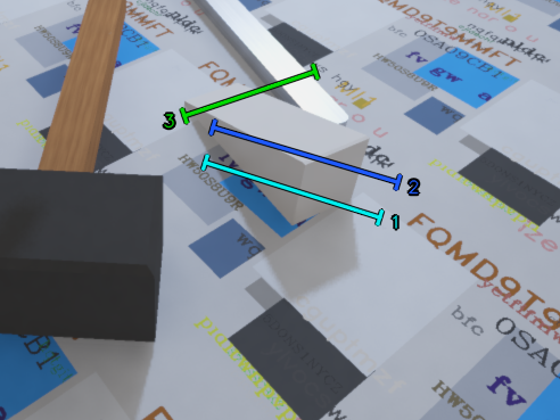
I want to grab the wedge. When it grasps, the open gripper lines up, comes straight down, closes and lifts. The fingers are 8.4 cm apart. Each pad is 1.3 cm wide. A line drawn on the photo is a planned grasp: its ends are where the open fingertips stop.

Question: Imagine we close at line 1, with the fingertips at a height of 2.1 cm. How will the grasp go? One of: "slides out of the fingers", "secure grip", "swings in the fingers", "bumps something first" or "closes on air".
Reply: slides out of the fingers
